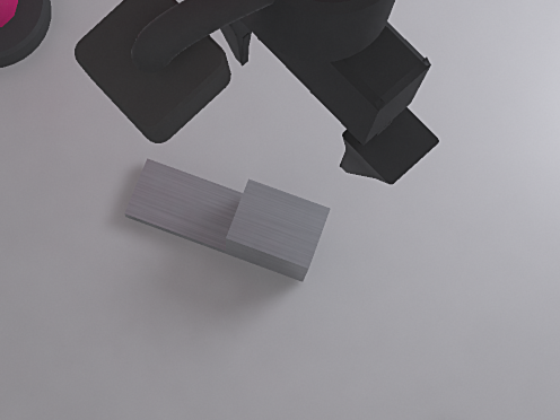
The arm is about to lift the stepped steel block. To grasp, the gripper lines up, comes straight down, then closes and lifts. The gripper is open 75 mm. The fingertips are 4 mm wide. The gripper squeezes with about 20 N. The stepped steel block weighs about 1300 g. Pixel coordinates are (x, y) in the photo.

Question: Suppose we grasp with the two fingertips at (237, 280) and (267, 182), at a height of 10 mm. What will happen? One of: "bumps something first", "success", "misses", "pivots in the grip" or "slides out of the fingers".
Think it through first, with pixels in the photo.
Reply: Way in: clear.
The fingers overlap it by 41 mm from their tips.
Width at the pads: 44 mm
Once gripped, the pads press on it head-on.
Weight: about 1300 g
Center of mass: (257, 226), 2 mm horizontally from the middle of where it's gripped
The pads can hold that.
Answer: success
